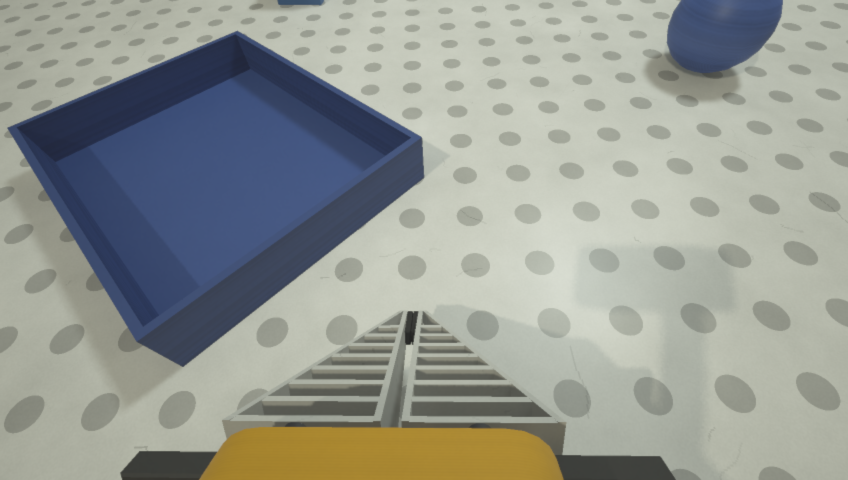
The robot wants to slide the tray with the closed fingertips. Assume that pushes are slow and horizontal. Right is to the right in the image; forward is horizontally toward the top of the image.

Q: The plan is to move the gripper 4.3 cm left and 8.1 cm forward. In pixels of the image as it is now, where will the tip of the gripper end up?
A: [331, 170]

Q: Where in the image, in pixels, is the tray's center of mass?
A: [223, 161]

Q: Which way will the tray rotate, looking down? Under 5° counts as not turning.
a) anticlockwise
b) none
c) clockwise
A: a

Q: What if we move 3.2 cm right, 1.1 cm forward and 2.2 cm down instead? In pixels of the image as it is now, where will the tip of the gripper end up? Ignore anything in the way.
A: [488, 313]

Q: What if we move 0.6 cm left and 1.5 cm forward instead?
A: [398, 282]
